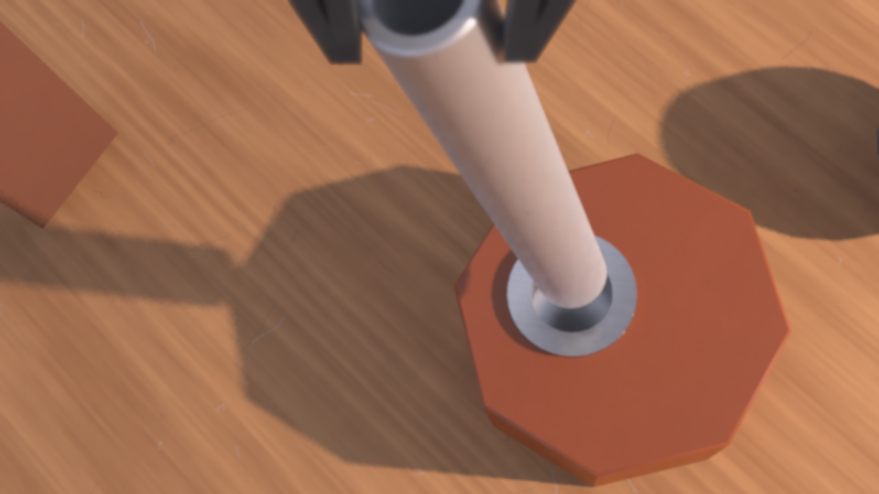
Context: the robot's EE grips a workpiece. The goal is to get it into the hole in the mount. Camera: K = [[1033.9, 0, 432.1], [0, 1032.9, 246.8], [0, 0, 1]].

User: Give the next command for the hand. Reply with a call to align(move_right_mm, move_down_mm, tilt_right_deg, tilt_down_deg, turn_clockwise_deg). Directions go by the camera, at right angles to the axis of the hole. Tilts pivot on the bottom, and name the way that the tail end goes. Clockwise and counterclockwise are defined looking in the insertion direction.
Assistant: align(0.2, 0.9, 8, 0, 0)
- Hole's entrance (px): [571, 292]
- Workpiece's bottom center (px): [571, 273]
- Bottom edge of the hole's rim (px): [573, 332]
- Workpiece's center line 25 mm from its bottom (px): [555, 244]
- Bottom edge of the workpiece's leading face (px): [572, 308]
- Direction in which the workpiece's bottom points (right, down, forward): [0.26, 0.28, 0.92]
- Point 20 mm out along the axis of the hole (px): [572, 272]

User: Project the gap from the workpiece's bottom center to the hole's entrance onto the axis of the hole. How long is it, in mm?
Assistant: Can't tell exactly when looking along the axis: probably 0 to 26 mm. A look from the side would help.
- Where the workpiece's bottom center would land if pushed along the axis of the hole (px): [570, 289]
